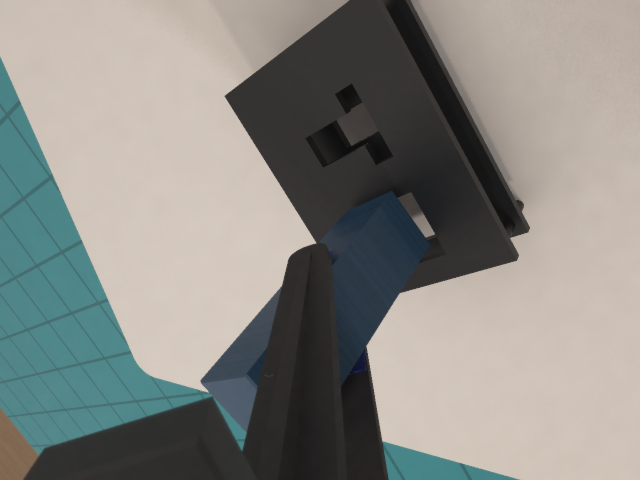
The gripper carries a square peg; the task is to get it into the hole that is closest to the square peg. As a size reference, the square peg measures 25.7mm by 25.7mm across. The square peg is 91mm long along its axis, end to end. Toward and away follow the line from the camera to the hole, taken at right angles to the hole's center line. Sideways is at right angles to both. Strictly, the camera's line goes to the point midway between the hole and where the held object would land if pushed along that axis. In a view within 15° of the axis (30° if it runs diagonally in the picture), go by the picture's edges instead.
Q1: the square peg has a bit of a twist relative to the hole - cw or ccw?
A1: ccw
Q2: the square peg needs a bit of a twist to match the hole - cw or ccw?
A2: cw
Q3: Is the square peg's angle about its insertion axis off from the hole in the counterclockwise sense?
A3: Yes.
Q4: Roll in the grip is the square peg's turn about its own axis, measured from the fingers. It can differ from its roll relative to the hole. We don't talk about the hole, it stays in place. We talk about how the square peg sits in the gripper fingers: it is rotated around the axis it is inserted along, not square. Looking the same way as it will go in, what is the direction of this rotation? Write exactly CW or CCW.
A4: CCW
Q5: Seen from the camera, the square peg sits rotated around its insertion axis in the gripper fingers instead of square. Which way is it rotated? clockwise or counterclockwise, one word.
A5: counterclockwise
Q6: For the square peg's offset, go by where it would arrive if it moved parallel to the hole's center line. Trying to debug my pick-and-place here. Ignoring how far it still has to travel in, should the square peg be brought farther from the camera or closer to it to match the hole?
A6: Farther
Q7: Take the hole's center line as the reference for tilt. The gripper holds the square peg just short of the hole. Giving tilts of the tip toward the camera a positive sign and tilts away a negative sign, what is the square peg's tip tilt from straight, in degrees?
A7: +8°
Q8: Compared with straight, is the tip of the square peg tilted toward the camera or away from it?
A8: The tip is tilted 8° toward the camera.
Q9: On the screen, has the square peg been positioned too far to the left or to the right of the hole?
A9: It has been positioned too far to the left.
